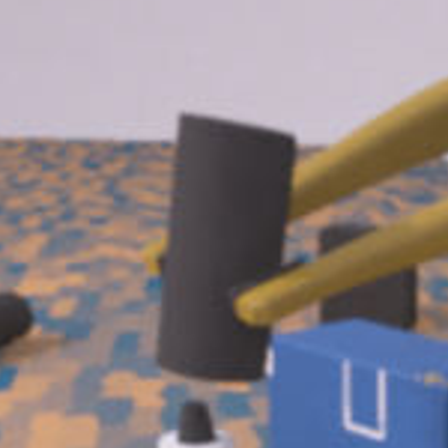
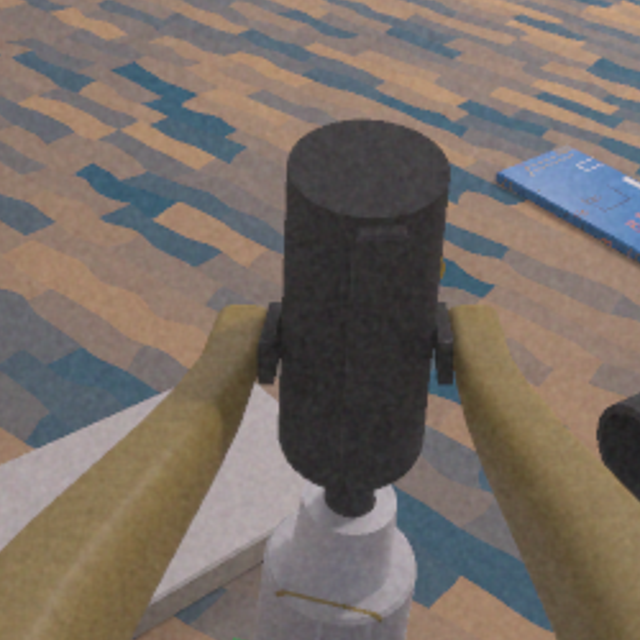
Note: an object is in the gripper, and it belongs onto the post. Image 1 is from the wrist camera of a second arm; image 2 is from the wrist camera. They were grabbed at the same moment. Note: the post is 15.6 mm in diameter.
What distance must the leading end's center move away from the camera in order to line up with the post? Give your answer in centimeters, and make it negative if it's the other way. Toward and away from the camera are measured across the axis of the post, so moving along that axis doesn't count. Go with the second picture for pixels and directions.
0.34

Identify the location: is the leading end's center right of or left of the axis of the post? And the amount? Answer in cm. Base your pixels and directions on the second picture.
Left, 0.12 cm

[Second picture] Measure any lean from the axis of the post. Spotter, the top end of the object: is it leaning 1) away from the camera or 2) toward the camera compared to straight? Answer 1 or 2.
2

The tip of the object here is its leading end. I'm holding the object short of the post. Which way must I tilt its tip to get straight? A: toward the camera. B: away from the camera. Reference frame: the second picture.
A

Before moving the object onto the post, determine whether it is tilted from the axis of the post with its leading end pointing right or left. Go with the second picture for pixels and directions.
Right

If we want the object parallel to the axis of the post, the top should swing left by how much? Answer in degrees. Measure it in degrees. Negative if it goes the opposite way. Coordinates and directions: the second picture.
-3

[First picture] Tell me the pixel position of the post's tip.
[194, 404]

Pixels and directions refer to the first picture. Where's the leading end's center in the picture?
[211, 369]

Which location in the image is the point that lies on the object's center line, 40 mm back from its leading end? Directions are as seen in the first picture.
[234, 156]

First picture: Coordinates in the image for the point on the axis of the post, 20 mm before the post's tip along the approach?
[187, 301]

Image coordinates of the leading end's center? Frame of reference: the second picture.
[350, 432]

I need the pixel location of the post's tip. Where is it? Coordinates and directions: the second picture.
[355, 456]

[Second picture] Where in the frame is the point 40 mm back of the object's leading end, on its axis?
[366, 203]

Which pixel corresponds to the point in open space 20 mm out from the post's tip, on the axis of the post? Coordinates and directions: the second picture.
[373, 339]

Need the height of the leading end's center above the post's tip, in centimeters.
0.68 cm

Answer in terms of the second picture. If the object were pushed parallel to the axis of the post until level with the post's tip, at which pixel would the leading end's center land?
[345, 472]

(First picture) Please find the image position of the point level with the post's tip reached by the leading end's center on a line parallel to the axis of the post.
[213, 402]

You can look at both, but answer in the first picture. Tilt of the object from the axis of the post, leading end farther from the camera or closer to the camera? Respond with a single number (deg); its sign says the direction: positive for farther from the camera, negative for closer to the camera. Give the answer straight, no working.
-1
